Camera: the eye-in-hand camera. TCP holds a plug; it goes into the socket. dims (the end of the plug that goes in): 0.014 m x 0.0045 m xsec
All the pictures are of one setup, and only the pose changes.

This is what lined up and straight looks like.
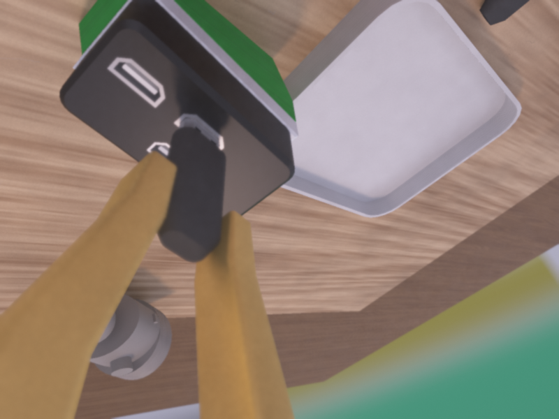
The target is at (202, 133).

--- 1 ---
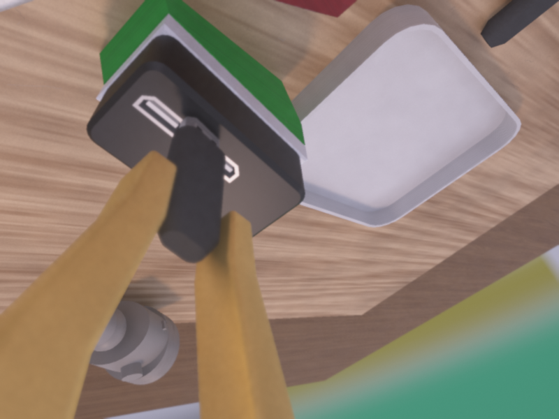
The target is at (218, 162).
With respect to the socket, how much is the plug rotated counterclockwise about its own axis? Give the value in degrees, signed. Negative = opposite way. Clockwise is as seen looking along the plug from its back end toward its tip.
-4
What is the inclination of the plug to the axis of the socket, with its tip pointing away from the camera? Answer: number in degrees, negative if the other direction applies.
0
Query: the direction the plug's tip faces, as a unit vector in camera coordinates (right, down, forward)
[-0.05, -0.65, 0.76]
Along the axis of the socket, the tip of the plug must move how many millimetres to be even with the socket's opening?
1.6 mm

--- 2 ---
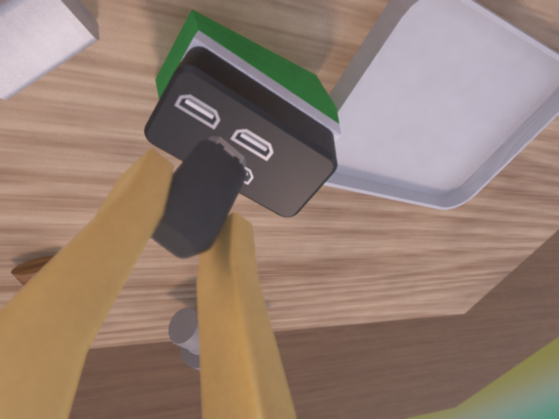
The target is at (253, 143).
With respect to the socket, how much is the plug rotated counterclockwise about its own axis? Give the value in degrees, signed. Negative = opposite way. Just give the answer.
-6
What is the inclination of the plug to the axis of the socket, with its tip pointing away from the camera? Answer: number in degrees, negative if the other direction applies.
3
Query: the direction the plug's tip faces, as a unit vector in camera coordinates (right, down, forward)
[0.16, -0.51, 0.85]
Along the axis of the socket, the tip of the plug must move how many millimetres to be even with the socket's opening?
26.4 mm

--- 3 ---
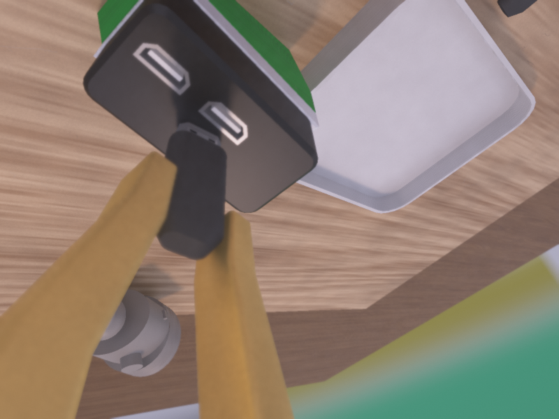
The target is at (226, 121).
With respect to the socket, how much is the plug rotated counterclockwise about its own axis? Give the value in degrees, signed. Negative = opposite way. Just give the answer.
15
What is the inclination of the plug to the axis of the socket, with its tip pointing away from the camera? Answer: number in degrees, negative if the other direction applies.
1
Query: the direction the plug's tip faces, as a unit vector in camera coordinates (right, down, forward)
[-0.07, -0.63, 0.77]
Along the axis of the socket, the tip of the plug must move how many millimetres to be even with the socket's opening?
0.4 mm

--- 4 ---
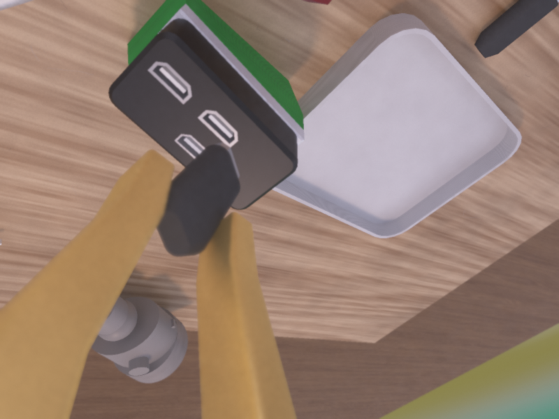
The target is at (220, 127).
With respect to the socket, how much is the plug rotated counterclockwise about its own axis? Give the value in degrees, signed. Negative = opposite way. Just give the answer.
-25
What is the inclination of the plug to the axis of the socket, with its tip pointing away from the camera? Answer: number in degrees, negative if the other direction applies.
7
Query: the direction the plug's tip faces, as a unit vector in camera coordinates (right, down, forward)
[0.15, -0.41, 0.90]
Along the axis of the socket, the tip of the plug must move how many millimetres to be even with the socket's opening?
28.2 mm

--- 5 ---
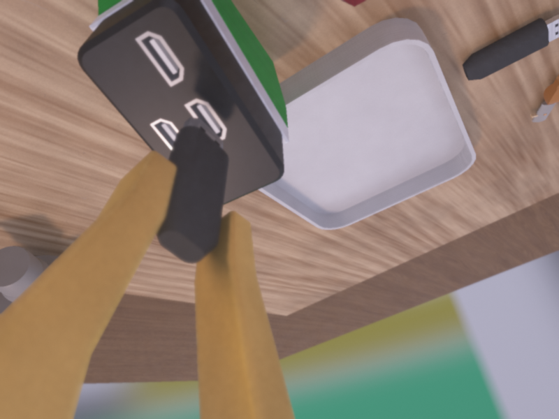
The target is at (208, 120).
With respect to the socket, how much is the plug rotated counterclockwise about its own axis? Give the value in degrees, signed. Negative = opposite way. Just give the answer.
11
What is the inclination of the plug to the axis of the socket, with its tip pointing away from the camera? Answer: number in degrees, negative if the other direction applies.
0
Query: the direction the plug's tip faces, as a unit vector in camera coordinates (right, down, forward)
[-0.01, -0.64, 0.76]
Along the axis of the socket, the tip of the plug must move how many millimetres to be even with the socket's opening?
7.6 mm
